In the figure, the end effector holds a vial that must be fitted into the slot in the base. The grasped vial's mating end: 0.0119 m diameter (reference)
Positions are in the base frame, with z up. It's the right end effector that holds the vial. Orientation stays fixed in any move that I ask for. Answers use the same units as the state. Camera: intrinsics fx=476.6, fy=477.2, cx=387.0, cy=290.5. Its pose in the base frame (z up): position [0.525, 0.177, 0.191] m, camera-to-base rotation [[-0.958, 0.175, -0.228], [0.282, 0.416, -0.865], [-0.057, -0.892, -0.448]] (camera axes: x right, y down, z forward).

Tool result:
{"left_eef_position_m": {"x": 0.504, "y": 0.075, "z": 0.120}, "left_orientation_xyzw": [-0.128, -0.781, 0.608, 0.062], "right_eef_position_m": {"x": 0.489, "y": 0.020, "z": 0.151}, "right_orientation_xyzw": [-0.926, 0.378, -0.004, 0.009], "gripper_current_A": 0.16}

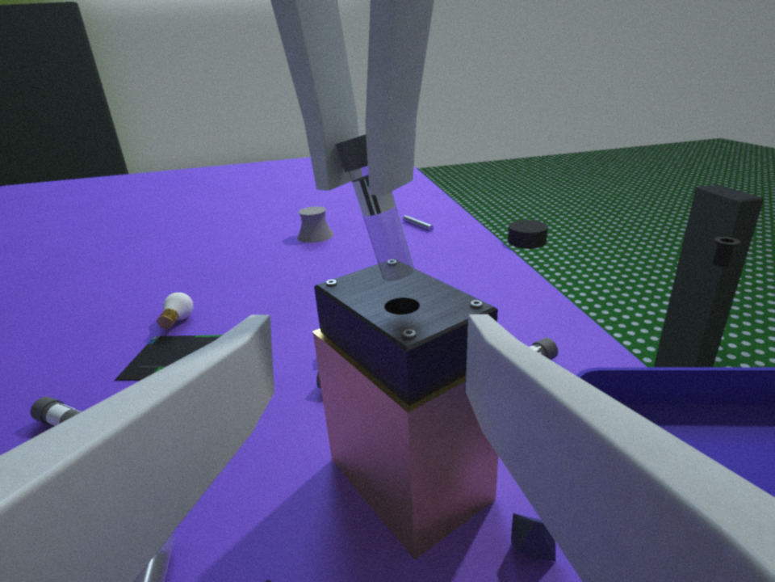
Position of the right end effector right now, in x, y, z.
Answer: {"x": 0.489, "y": 0.020, "z": 0.151}
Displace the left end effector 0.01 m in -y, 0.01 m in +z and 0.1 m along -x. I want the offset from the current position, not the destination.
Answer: {"x": -0.100, "y": -0.010, "z": 0.010}
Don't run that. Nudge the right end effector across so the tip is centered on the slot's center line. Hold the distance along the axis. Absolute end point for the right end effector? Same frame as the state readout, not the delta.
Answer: {"x": 0.488, "y": 0.019, "z": 0.151}
